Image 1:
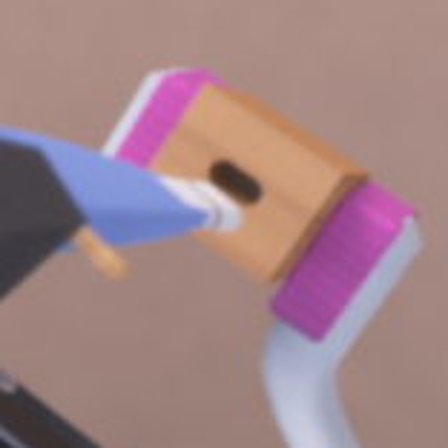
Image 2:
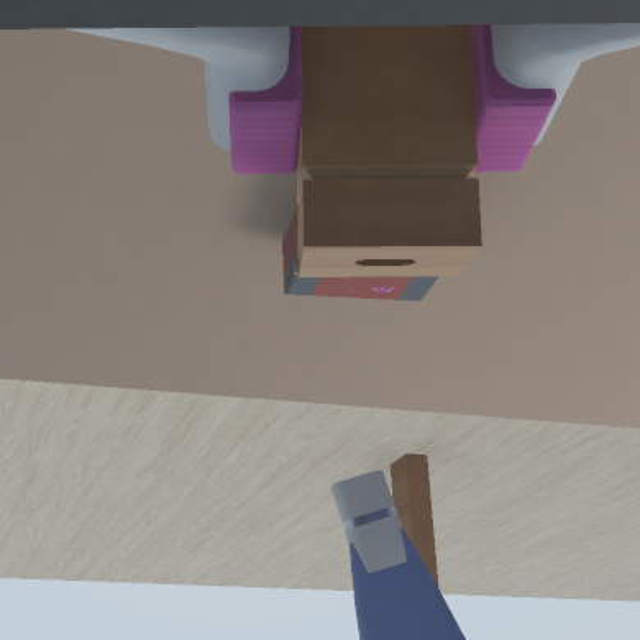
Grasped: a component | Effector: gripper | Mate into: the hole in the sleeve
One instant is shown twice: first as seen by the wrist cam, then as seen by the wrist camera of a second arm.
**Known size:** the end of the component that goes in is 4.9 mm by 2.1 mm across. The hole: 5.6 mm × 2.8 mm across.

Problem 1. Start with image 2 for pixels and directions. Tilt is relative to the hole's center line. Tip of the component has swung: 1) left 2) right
1

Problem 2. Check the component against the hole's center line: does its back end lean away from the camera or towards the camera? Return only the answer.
towards

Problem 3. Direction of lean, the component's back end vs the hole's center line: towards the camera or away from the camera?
towards

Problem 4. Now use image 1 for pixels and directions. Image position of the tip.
[218, 207]

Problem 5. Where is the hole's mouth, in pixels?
[235, 182]

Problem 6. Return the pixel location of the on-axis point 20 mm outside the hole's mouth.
[184, 183]

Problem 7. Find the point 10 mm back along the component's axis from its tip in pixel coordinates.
[151, 199]

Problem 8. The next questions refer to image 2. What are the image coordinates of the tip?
[356, 477]

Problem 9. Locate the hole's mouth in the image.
[385, 262]

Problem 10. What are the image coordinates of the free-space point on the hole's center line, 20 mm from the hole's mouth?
[392, 482]

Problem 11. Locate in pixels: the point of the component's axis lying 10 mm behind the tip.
[393, 589]

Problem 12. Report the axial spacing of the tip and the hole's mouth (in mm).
20

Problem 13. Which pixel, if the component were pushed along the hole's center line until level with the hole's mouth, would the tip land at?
[350, 262]

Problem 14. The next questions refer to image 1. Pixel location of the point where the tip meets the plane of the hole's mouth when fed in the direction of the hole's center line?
[263, 202]

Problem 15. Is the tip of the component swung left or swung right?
It's swung right.

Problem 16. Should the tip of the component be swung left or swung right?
It should be swung left.
